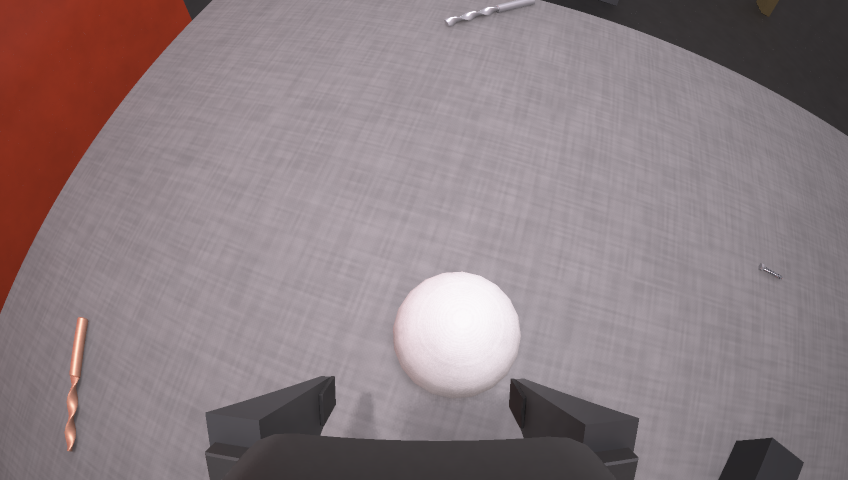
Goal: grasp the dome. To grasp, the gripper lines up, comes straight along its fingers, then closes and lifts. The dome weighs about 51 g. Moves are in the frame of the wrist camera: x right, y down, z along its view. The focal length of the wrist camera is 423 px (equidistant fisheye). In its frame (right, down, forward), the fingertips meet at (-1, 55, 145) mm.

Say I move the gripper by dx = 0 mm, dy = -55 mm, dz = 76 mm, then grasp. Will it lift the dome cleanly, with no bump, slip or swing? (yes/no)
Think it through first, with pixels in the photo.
Open fingertips: (363, 238) and (483, 239)
Their height above the table: 26 mm
Way in: clear.
Between the pads: nothing. They close 12 mm to the side of it.
Answer: no

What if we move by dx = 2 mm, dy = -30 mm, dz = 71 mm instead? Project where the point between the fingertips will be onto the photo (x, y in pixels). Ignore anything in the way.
(426, 289)

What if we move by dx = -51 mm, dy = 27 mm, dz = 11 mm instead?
(298, 439)

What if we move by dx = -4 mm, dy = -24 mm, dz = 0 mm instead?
(410, 328)
